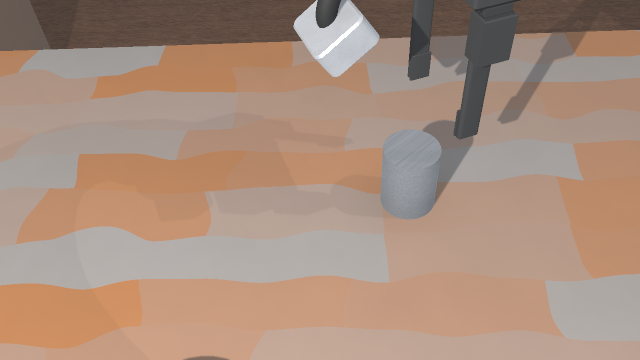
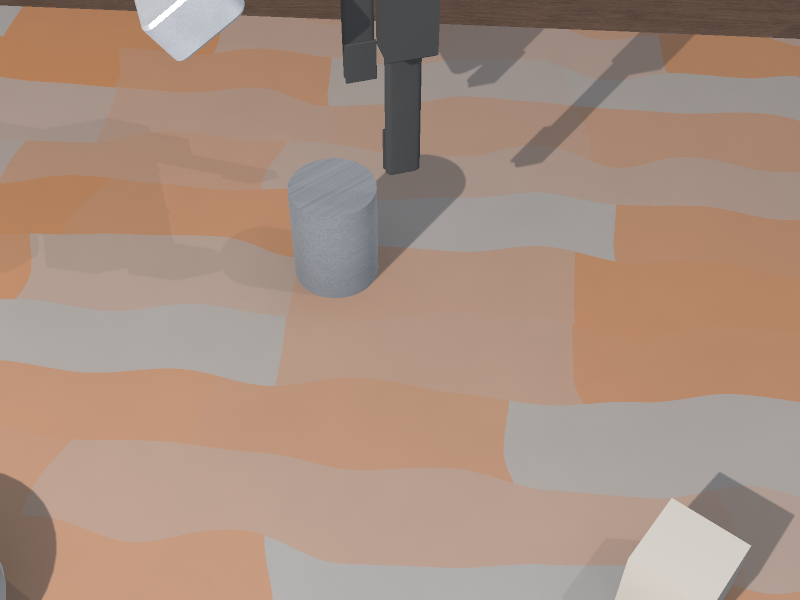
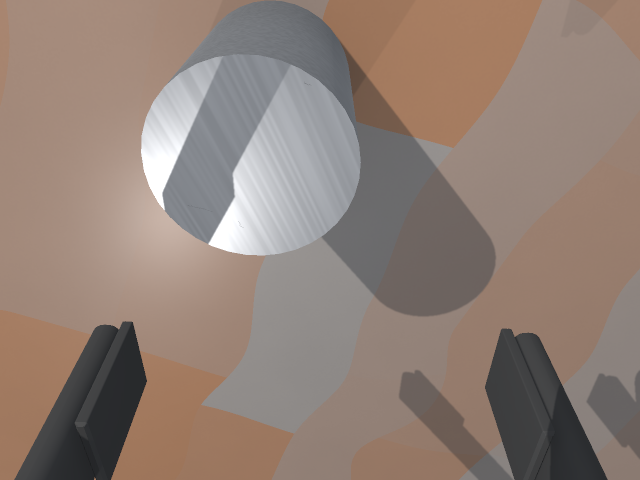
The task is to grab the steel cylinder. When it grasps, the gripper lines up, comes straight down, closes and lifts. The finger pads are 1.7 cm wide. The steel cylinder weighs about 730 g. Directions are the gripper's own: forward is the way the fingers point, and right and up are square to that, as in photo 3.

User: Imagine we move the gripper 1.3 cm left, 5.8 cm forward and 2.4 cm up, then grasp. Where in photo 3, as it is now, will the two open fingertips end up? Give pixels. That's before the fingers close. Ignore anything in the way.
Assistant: (139, 126) and (402, 132)

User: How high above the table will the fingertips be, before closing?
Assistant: 2.5 cm

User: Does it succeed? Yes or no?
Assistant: Yes
